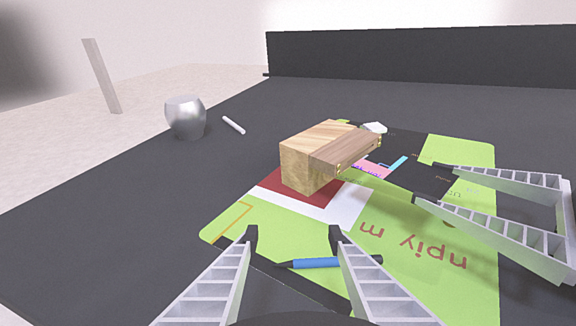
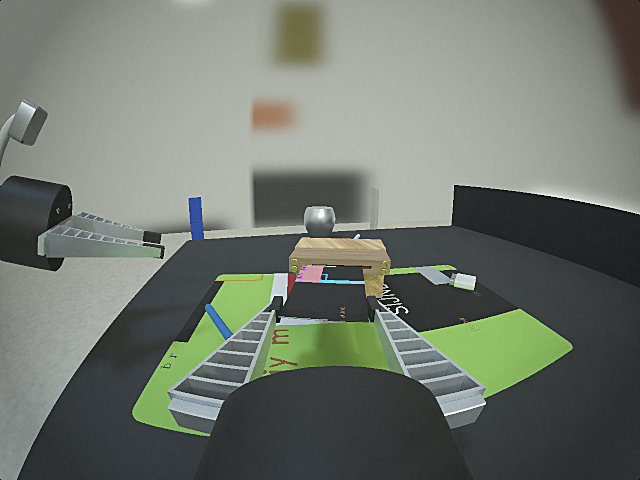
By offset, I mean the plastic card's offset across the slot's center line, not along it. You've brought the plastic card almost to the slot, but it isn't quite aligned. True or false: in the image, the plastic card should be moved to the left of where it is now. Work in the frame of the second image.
False

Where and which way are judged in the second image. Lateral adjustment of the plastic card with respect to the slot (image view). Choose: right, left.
Right

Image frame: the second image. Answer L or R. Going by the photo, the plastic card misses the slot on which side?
L

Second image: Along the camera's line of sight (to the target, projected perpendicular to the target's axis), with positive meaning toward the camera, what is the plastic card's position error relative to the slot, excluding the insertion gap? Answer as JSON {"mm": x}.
{"mm": 3}

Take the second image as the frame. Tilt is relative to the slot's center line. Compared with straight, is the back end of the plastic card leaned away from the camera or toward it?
Away from the camera

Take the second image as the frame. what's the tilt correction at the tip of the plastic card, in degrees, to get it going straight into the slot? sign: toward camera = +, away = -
-2°

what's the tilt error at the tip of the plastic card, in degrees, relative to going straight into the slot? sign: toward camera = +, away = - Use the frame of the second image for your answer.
+2°
